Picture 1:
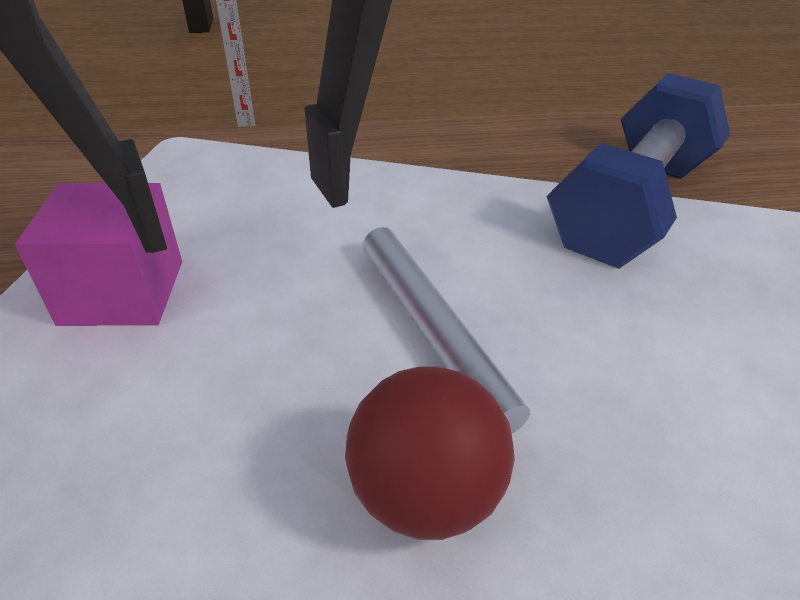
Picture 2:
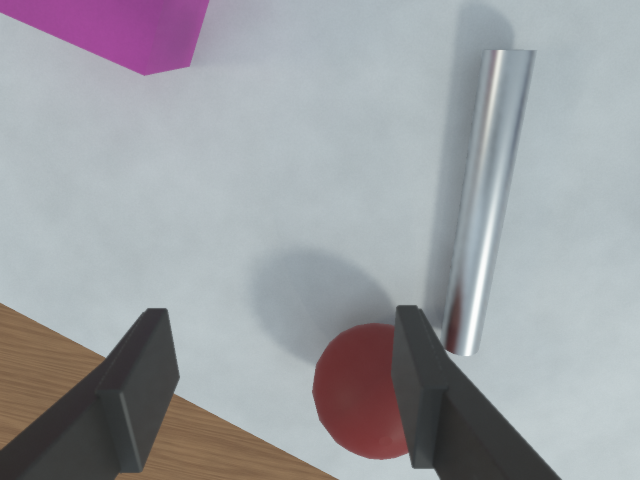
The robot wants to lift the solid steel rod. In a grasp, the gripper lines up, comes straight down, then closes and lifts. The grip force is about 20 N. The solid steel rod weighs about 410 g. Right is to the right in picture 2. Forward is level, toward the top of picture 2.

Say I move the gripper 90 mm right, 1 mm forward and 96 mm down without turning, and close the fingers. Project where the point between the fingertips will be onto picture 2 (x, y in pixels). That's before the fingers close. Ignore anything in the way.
(480, 216)

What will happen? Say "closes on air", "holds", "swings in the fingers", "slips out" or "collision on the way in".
holds

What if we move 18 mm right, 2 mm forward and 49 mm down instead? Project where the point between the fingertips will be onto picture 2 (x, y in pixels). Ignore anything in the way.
(338, 258)

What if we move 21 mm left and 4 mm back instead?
(212, 353)

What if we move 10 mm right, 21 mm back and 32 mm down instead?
(317, 335)

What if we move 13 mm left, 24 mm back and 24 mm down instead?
(256, 355)

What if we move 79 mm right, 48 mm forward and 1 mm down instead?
(597, 181)

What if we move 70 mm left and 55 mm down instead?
(119, 257)

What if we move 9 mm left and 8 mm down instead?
(255, 326)

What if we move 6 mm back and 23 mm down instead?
(289, 314)
